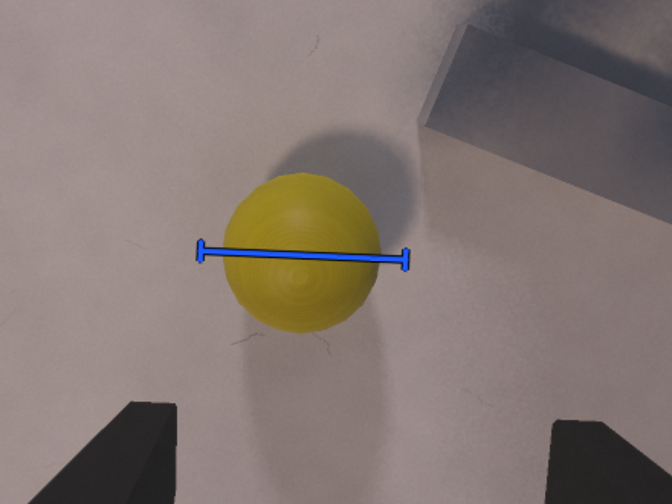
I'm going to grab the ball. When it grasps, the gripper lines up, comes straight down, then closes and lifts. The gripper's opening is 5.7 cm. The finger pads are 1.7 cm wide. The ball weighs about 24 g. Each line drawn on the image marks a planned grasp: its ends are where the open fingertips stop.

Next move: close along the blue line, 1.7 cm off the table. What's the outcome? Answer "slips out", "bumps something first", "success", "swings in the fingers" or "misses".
success
